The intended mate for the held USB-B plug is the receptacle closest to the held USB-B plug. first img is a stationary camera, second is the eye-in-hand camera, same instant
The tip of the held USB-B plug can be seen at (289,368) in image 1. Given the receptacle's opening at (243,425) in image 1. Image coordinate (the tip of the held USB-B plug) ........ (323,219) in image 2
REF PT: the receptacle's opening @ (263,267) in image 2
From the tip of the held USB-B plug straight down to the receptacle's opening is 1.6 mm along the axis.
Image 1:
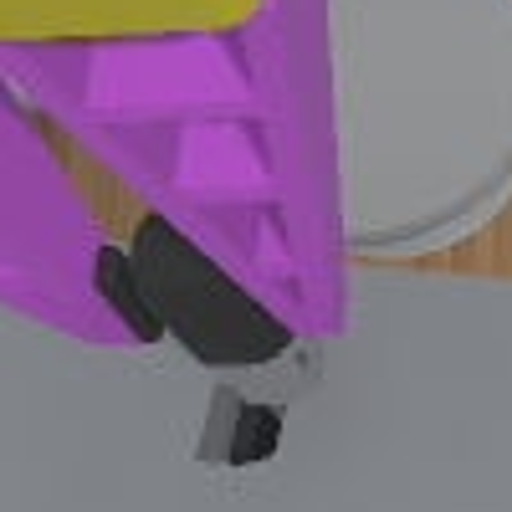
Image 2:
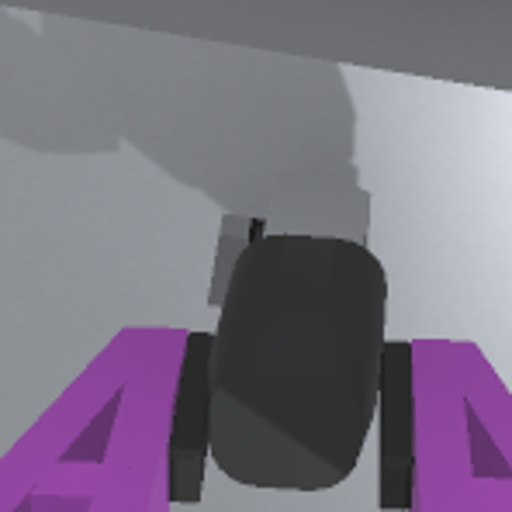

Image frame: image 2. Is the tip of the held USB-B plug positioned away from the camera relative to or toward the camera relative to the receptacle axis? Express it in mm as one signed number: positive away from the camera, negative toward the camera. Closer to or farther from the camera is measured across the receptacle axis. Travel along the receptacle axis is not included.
-5.5
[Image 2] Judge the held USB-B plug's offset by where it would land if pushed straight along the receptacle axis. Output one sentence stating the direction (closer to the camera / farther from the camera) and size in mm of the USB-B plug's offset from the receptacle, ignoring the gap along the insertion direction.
The USB-B plug is 5.5 mm closer to the camera.
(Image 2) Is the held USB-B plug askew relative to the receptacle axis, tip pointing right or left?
right
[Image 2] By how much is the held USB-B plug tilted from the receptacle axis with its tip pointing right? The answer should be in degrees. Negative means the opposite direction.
5
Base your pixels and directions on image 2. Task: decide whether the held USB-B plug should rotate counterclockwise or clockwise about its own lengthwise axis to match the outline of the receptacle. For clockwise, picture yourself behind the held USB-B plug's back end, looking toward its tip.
clockwise
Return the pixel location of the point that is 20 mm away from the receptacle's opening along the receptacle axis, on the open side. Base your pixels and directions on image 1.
(183,348)
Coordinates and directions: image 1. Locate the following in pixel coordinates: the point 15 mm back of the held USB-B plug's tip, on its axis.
(234,308)
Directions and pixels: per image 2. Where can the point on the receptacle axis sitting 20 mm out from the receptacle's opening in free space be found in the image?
(255,409)
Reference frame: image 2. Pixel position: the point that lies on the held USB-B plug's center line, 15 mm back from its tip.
(305,316)
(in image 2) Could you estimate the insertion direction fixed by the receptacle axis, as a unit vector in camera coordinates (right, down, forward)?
[-0.05, -0.49, 0.87]
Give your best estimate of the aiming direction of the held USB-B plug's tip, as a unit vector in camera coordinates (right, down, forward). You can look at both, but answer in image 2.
[0.03, -0.47, 0.88]
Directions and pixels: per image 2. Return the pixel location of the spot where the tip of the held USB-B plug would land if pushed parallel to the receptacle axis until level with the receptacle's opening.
(323,210)
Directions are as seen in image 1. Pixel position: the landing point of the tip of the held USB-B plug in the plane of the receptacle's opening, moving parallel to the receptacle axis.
(294,374)
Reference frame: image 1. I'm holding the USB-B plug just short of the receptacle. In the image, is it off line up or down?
up
